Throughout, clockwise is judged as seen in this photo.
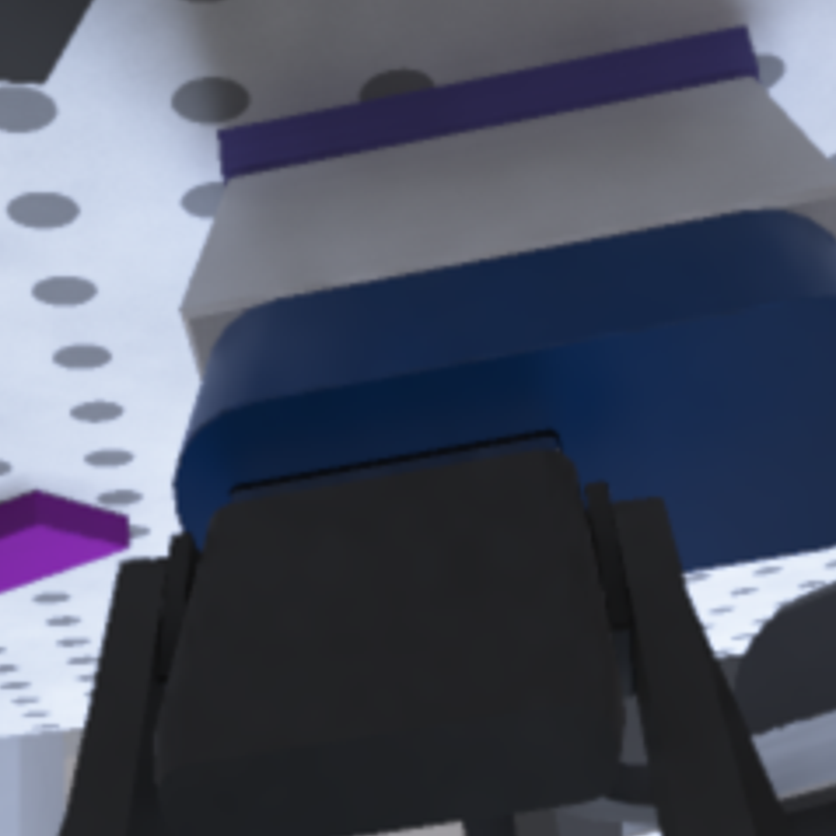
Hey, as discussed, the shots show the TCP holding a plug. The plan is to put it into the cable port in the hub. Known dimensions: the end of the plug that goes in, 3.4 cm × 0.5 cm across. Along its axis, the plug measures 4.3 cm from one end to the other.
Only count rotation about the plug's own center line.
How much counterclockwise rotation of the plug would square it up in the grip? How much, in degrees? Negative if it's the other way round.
-3
